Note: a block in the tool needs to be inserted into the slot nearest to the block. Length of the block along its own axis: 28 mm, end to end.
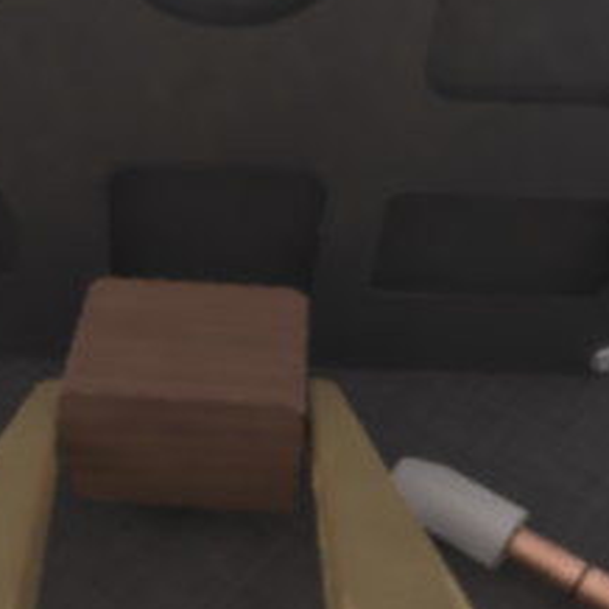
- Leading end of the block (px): (198, 340)
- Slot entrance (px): (214, 240)
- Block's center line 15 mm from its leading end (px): (189, 398)
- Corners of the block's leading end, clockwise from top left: (87, 276), (309, 289), (299, 398), (101, 385)
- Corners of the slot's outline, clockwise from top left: (106, 168), (329, 177), (310, 303), (111, 297)
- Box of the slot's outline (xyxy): [106, 168, 329, 303]
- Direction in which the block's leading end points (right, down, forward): [0.09, -0.72, 0.69]
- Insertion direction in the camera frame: [0.00, -0.69, 0.72]
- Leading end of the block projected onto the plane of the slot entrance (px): (199, 279)

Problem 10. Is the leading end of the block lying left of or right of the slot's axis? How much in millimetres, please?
Left, 2.9 mm

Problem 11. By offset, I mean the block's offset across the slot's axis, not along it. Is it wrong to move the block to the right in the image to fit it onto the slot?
No

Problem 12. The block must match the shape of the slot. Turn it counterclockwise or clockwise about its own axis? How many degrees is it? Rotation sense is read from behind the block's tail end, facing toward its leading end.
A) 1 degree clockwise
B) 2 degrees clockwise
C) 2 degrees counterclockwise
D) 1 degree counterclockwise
B

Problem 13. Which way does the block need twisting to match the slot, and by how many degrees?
Clockwise, 2°

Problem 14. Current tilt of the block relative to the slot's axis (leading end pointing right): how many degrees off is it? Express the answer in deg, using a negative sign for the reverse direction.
6

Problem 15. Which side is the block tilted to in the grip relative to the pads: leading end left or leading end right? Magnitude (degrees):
Right, 5 degrees

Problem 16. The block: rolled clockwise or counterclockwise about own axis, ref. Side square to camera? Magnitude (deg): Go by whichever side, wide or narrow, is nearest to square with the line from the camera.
Counterclockwise, 8 degrees

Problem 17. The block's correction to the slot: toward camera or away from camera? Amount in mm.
Toward camera, 9.1 mm.

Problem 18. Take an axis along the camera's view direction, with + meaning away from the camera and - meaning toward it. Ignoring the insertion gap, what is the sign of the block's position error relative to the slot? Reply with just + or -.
+
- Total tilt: 6 degrees
